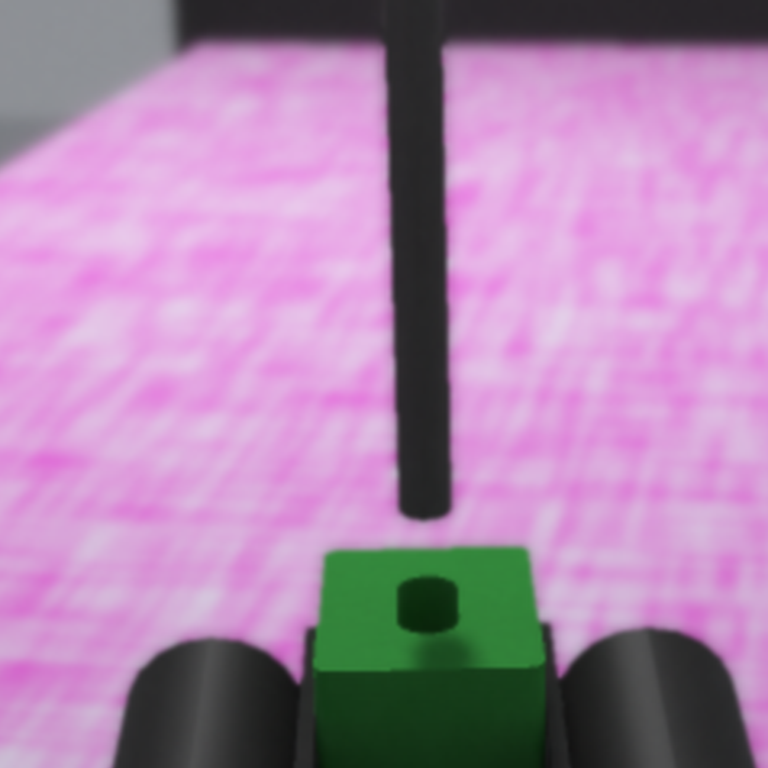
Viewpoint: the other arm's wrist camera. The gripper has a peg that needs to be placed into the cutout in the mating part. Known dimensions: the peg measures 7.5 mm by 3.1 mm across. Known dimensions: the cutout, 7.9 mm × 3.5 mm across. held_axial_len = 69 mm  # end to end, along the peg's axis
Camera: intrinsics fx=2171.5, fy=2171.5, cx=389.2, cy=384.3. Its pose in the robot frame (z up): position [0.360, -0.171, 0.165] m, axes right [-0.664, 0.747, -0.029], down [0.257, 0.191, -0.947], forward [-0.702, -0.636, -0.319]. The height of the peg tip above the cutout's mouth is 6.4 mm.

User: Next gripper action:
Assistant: It's lined up and straight, so guide it straight in.
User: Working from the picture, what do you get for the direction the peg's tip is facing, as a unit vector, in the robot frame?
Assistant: [0.00, 0.00, -1.00]
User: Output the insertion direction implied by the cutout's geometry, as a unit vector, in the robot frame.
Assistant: [0.00, 0.00, -1.00]
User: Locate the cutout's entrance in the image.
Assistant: (427, 604)
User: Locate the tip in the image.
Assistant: (425, 498)
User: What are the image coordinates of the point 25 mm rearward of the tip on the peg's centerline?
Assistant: (414, 50)
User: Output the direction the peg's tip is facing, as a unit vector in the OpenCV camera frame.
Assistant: [0.03, 0.95, 0.32]
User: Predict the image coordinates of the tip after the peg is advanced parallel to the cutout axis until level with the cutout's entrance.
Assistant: (427, 604)
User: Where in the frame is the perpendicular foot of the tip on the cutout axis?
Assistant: (425, 498)
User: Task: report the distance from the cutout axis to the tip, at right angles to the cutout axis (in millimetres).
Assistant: 0.0 mm
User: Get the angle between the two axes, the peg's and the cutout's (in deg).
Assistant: 0 degrees
